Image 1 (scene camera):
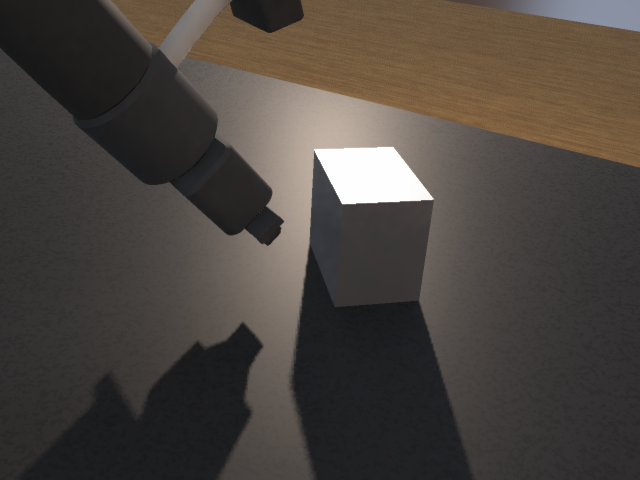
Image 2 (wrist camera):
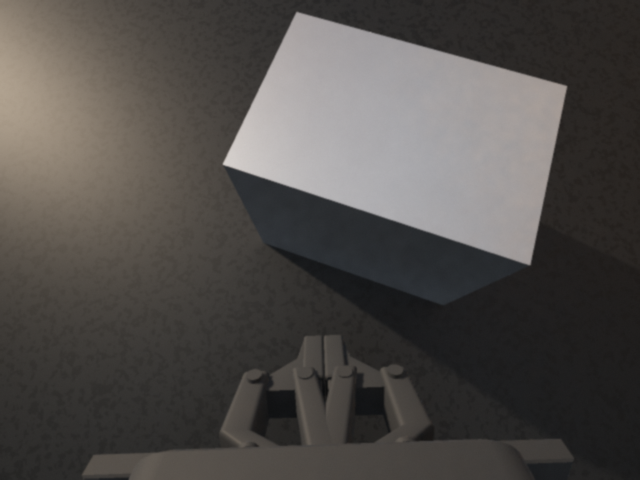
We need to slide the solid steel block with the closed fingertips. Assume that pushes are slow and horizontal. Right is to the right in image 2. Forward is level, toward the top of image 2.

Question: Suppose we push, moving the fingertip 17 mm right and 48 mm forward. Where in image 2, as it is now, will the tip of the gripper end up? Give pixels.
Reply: [366, 222]

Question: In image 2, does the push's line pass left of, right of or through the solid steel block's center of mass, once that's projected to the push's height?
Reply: Through it

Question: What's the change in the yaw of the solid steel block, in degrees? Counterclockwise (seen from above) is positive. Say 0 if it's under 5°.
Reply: 0
